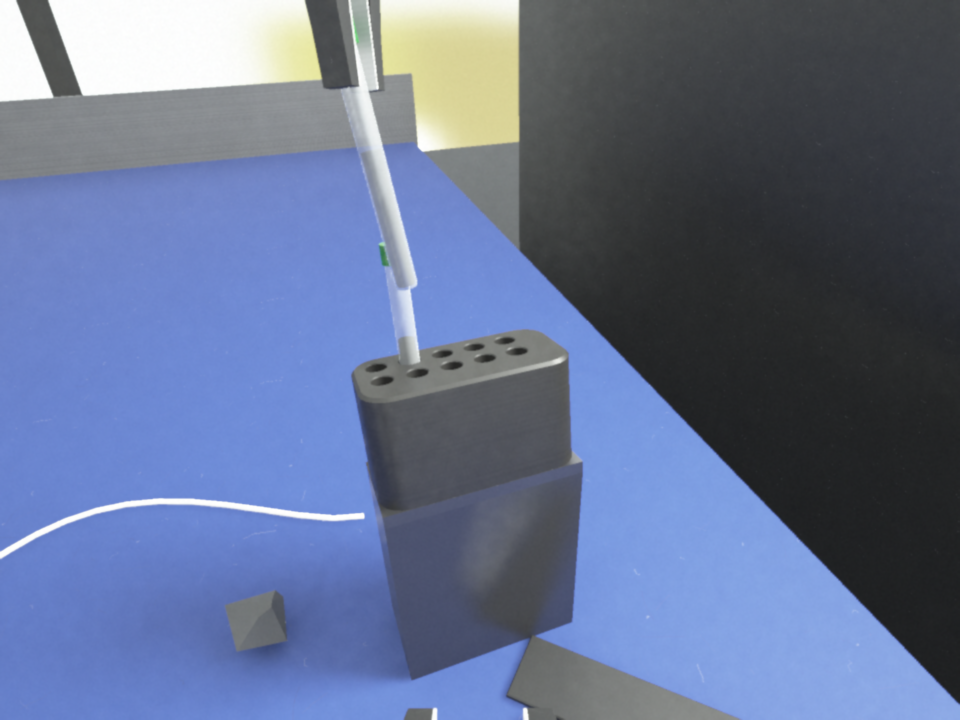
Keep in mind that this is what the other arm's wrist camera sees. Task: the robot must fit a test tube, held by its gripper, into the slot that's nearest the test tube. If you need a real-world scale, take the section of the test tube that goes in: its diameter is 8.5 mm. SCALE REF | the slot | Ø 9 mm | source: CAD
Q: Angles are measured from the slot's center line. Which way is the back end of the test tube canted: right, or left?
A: It's canted left.
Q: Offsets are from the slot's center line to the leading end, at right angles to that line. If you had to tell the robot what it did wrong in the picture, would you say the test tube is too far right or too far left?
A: I'd say it's too far right.
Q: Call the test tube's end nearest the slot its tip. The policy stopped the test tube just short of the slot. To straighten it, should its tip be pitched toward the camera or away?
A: Its tip should be pitched toward the camera.
